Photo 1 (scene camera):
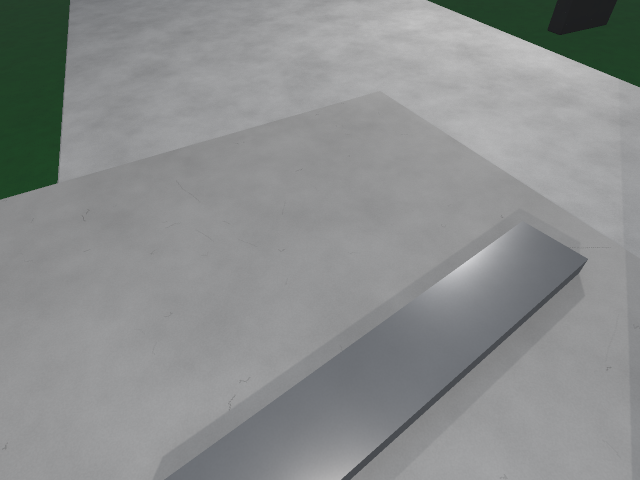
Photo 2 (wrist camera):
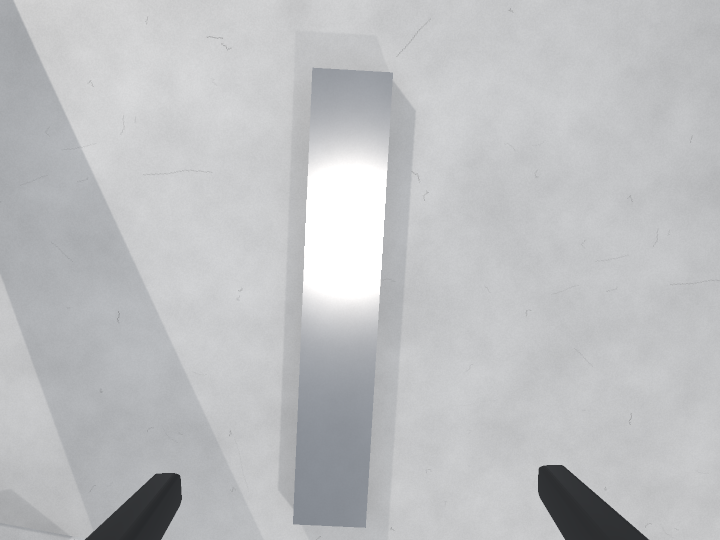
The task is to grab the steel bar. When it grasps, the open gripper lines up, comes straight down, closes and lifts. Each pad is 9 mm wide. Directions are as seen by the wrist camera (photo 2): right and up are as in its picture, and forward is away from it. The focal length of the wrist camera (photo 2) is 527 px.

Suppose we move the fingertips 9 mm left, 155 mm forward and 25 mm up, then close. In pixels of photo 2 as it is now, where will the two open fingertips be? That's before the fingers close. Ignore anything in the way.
[263, 318] and [422, 315]

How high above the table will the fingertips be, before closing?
6 mm

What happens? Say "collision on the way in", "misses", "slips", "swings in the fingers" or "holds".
holds
